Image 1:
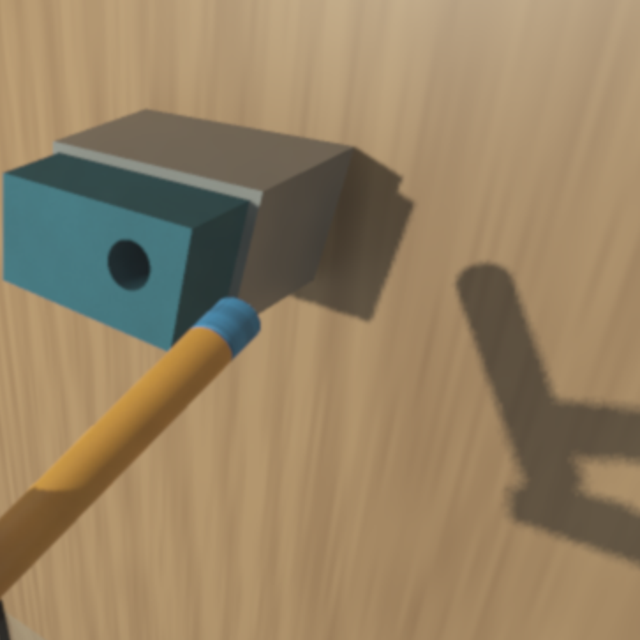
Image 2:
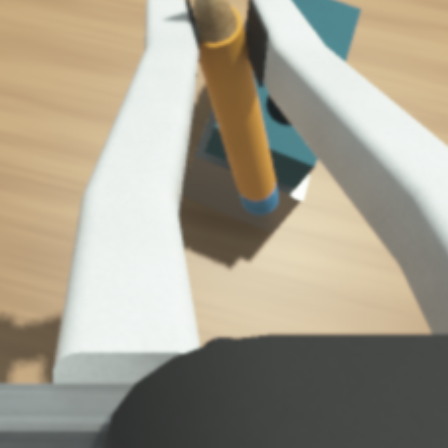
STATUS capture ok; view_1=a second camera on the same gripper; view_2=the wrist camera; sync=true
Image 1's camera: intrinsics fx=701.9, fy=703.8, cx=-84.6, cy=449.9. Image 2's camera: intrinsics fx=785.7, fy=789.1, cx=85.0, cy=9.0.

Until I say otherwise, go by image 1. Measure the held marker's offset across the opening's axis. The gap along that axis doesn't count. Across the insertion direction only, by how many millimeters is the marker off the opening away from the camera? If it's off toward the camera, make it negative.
-27.2 mm
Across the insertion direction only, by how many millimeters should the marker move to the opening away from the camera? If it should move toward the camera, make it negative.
+27.2 mm
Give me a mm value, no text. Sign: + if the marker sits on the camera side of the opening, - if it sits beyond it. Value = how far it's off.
27.2
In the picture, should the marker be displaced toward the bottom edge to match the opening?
No
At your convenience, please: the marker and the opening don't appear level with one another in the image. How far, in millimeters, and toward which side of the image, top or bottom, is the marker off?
Toward the bottom, 25.1 mm
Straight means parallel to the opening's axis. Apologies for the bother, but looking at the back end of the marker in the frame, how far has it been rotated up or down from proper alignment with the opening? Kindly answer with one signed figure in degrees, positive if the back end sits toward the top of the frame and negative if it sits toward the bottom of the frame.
-13°
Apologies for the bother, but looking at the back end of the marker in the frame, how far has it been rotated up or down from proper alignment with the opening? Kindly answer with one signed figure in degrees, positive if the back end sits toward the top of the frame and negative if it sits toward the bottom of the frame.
-13°
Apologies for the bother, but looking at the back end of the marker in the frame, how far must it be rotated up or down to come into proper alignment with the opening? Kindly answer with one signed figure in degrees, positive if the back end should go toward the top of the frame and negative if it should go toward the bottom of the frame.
+13°
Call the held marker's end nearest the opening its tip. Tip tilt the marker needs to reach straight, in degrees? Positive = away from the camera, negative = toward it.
+13°
